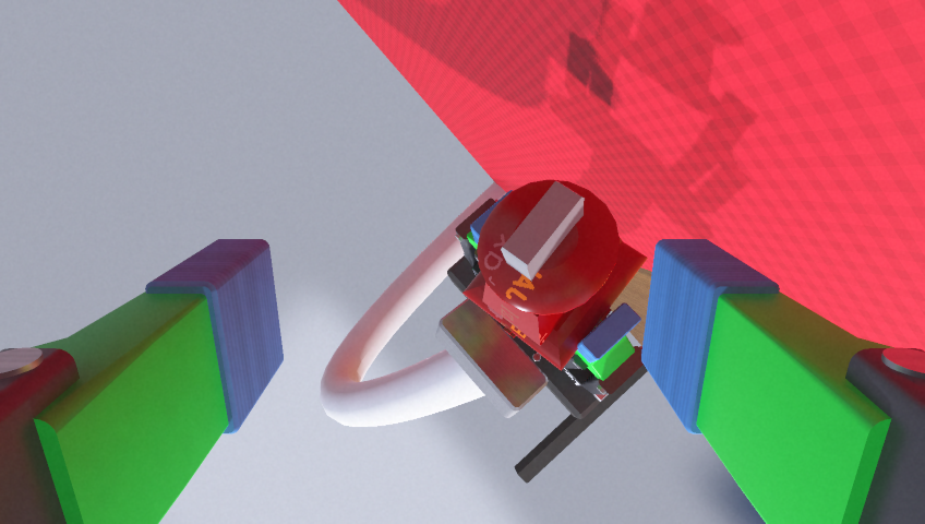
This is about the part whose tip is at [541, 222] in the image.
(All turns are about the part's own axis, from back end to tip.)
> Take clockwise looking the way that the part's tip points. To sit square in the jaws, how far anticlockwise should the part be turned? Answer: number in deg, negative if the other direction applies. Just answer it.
9
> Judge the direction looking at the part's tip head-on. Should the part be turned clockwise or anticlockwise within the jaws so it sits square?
Clockwise
